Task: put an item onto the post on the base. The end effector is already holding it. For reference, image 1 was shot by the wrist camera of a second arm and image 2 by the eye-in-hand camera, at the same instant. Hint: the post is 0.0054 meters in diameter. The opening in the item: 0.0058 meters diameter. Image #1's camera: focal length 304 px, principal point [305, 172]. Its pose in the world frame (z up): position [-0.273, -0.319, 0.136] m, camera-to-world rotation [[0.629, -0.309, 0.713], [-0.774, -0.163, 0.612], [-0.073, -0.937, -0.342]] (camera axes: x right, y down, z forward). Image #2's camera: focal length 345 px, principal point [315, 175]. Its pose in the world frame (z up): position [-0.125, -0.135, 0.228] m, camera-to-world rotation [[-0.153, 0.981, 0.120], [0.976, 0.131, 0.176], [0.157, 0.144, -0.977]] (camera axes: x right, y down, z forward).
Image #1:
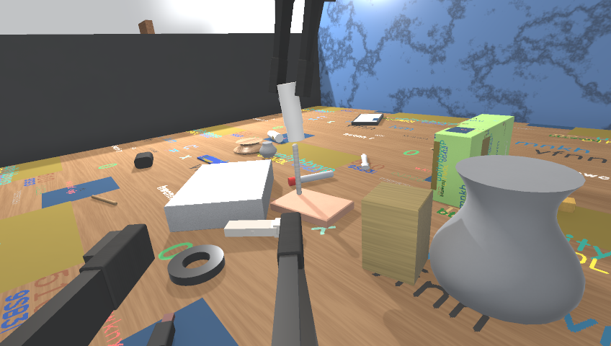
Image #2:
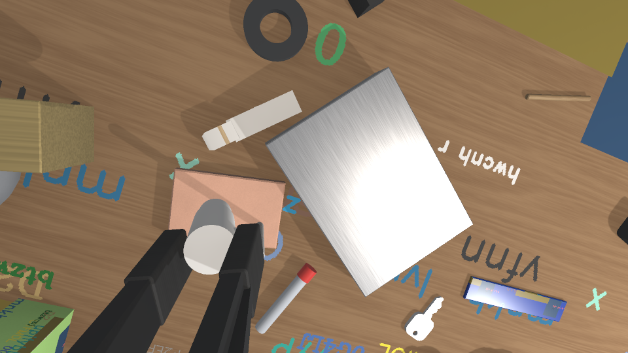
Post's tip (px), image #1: [294, 144]
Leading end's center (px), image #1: [296, 140]
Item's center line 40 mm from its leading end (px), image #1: [288, 92]
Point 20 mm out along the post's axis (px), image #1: [293, 123]
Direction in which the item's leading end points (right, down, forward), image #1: [0.16, 0.94, 0.30]
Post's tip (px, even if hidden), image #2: [259, 256]
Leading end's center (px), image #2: [215, 214]
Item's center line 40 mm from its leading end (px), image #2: [211, 242]
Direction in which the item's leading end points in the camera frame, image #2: [-0.25, -0.13, 0.96]
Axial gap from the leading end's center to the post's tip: 11.4 mm
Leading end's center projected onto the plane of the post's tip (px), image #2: [218, 208]
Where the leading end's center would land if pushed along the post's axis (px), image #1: [297, 152]
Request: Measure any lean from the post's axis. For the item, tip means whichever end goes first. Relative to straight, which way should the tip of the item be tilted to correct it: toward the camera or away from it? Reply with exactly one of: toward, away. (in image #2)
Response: toward
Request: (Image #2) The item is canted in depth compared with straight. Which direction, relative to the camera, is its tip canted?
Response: Away from the camera
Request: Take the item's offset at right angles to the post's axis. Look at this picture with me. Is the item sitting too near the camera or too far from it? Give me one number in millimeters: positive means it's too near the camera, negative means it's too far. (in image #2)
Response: +20.8 mm
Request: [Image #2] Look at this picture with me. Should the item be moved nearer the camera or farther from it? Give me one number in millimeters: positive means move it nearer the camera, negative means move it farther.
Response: -20.8 mm
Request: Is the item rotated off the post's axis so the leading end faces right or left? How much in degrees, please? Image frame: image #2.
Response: Left, 5°
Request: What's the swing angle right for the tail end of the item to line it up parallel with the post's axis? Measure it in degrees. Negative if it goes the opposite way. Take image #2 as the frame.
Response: -5
